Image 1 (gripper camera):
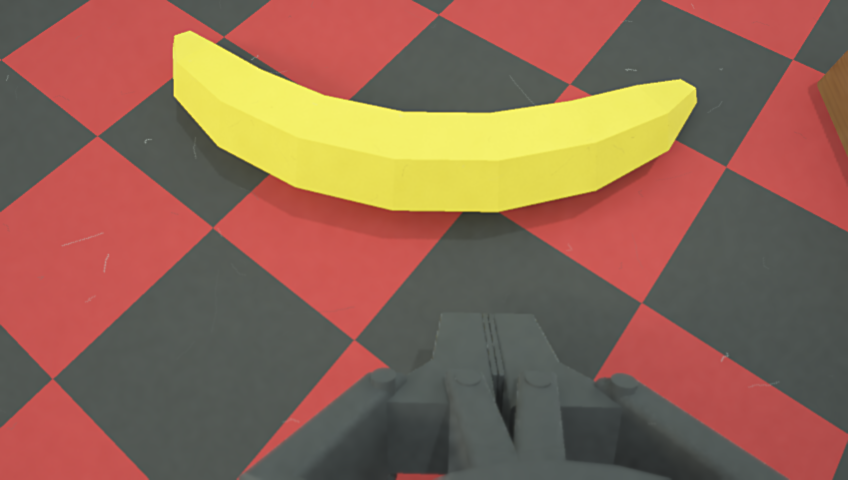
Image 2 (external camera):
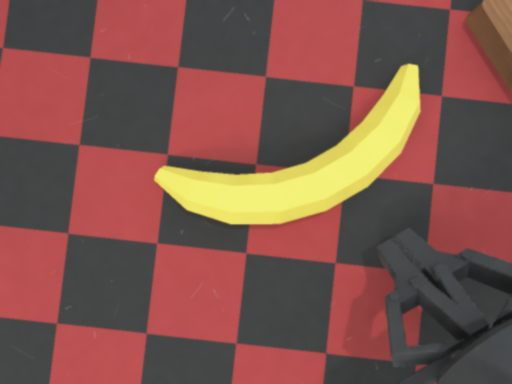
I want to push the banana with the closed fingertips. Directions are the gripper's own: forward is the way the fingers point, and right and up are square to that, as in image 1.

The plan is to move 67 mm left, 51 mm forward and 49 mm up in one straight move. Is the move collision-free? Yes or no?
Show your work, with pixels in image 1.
Path of the gripper's tip: [485, 342] to [258, 106]
Height above the table: 15 mm to 15 mm
After 49 mm, a finger hits the banana at [393, 182].
Answer: No
